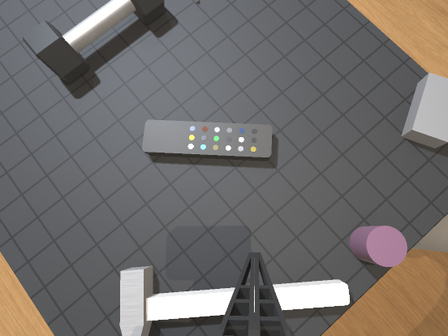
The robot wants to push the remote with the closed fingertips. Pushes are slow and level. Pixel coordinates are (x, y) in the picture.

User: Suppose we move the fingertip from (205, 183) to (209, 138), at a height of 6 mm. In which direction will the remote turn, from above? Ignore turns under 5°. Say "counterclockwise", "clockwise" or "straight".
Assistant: straight
